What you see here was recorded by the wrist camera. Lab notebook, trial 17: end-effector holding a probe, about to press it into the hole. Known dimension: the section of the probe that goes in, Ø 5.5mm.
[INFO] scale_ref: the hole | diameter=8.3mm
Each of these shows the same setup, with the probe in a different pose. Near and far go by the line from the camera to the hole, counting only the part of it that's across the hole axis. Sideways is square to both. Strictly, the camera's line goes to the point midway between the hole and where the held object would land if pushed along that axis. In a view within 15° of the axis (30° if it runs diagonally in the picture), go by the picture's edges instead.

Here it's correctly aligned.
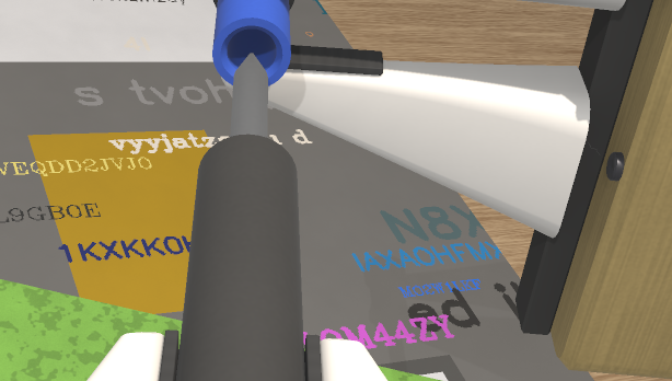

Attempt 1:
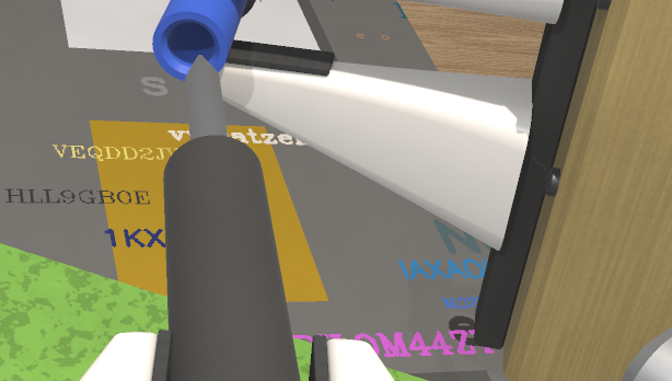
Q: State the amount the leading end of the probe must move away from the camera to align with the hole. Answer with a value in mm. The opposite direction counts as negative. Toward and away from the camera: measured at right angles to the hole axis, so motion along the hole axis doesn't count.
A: 2

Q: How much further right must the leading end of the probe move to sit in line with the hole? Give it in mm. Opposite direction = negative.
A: -2

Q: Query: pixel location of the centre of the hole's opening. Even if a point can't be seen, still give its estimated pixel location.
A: (189,47)

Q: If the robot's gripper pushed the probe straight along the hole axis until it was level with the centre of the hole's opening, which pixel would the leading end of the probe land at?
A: (204,45)

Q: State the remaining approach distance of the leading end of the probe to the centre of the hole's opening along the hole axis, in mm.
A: 4 mm

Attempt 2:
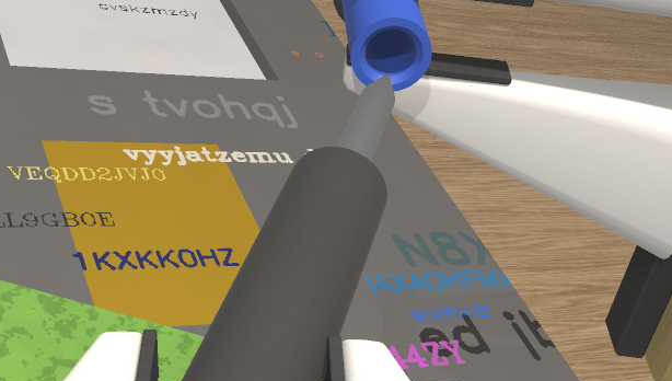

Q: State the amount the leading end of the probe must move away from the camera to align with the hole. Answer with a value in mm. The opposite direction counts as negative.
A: -3

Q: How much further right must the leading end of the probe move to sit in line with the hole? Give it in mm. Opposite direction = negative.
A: 1

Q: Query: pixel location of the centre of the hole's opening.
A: (391,55)

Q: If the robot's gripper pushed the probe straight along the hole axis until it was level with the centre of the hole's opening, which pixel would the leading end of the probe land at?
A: (387,75)

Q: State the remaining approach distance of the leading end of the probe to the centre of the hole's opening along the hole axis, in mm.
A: 0 mm

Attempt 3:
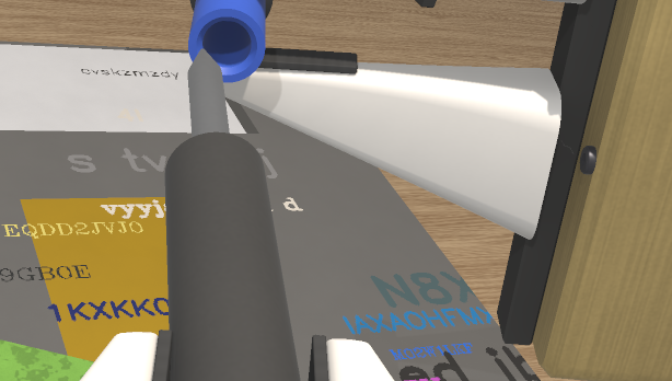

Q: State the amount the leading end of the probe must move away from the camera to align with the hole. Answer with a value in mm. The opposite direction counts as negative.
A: 0

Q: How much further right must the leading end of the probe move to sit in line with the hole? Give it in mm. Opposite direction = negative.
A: 4

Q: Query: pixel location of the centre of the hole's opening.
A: (226,46)

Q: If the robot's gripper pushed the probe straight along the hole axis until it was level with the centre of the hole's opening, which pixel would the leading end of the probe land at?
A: (203,42)

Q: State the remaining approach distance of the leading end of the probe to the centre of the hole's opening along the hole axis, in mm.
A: 4 mm

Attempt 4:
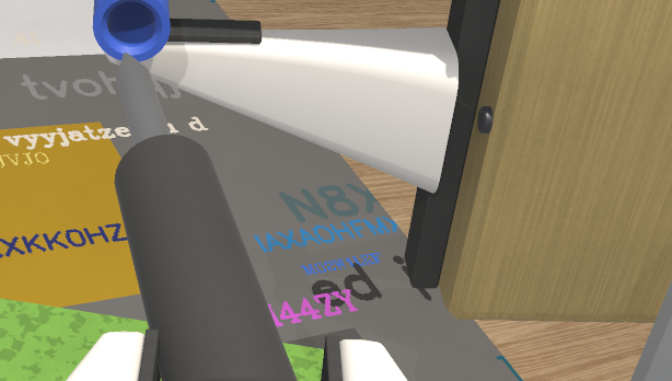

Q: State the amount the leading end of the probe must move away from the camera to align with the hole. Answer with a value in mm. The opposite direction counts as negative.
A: -1

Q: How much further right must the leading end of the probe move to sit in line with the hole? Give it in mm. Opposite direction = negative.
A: 1

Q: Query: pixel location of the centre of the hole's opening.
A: (131,27)

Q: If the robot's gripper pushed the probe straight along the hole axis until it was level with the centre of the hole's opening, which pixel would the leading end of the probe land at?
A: (126,34)

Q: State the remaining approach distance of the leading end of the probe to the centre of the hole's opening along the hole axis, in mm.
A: 7 mm
